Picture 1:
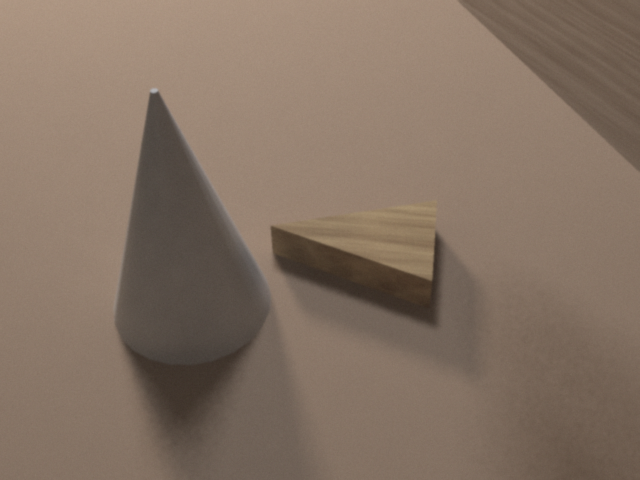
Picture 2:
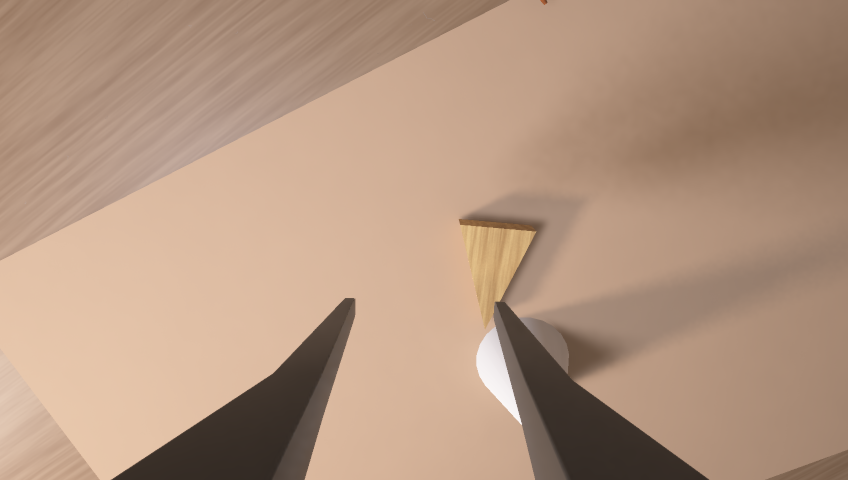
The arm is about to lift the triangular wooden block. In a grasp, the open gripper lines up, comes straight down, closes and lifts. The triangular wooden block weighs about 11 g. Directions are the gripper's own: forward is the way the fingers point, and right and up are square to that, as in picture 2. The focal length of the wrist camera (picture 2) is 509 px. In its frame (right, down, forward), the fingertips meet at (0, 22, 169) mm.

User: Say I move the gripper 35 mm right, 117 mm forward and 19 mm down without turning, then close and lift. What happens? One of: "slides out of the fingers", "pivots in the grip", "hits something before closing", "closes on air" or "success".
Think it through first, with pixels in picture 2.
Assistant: Open fingertips: (447, 258) and (529, 260)
Their height above the table: 6 mm
Way in: clear.
The fingers overlap it by 8 mm from their tips.
Width at the pads: 28 mm
Once gripped, the pads press on it about 20° from head-on.
Weight: about 11 g
Center of mass: (492, 259), 1 mm horizontally from the middle of where it's gripped
The pads can hold that.
Answer: success

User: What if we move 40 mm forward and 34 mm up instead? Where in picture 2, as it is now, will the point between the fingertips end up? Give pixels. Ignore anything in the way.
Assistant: (427, 185)

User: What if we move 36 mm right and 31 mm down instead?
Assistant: (525, 393)
